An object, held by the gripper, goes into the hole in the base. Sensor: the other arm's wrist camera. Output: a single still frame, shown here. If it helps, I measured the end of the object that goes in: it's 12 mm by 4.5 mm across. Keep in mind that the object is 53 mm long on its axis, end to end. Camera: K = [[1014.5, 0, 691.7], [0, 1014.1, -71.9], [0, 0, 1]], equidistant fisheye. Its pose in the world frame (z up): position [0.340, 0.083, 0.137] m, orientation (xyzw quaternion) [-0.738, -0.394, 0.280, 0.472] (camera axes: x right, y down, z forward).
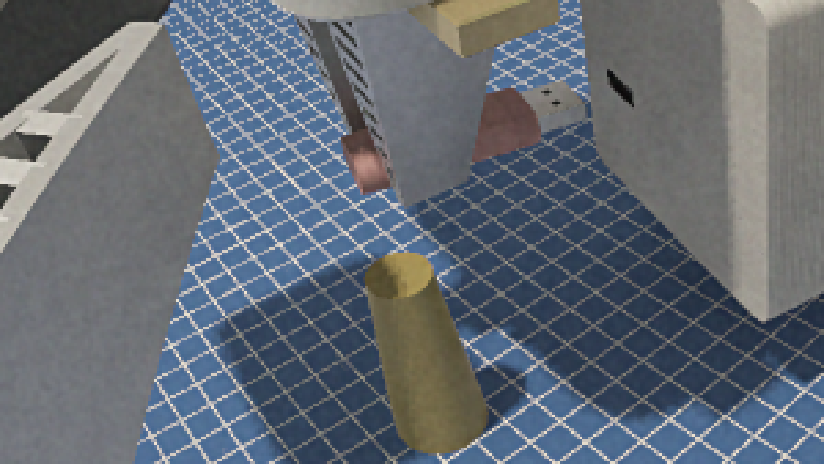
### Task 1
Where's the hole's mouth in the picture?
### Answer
[620, 87]
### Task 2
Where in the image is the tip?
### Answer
[574, 99]
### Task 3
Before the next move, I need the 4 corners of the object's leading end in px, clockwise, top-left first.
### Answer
[563, 78], [585, 102], [587, 119], [564, 95]
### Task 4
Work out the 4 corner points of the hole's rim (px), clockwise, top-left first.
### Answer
[606, 67], [632, 90], [634, 108], [608, 85]
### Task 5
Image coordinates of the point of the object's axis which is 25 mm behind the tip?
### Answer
[471, 130]
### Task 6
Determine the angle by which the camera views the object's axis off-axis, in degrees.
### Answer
71
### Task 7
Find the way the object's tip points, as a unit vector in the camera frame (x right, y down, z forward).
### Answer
[0.85, -0.21, 0.47]
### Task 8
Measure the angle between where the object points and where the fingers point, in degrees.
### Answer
89
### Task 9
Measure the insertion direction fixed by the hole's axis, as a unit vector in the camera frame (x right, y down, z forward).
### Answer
[0.84, -0.24, 0.48]
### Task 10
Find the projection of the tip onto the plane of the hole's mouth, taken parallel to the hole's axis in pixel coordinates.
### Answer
[617, 84]
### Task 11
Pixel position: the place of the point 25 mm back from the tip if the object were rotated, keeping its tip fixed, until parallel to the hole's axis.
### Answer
[473, 133]
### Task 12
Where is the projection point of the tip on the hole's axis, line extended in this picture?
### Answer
[577, 102]
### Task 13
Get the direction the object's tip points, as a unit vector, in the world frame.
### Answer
[0.02, 1.00, -0.03]
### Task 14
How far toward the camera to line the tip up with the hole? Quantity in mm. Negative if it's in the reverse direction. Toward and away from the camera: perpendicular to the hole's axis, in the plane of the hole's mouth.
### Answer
0.7
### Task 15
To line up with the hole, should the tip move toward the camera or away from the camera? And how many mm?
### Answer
0.7 mm toward
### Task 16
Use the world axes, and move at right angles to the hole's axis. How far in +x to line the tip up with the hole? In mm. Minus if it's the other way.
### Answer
1.2
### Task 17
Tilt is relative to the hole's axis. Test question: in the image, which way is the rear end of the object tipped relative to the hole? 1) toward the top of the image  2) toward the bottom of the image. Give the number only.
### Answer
1
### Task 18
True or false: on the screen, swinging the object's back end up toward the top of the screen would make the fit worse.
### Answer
True
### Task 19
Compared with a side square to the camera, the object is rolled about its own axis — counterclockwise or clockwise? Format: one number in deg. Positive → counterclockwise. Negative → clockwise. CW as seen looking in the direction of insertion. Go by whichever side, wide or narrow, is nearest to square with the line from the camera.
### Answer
-34
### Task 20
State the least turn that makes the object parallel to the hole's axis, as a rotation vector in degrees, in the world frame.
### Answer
[2, 0, 1]
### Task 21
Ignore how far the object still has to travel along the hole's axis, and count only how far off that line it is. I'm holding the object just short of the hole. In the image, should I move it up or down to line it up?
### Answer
down
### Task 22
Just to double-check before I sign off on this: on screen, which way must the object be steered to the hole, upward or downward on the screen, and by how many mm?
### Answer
Downward, 1.0 mm
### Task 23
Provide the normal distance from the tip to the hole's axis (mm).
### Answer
1.2
